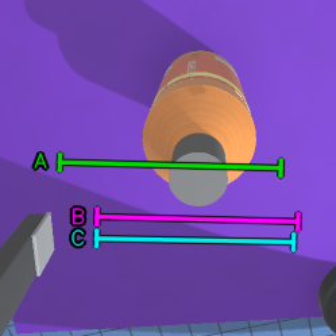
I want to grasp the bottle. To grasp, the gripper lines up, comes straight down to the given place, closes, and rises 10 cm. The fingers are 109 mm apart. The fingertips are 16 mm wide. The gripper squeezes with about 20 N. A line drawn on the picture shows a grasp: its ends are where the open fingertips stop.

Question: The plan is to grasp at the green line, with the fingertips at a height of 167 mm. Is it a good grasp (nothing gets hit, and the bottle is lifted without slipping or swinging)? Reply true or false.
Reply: true
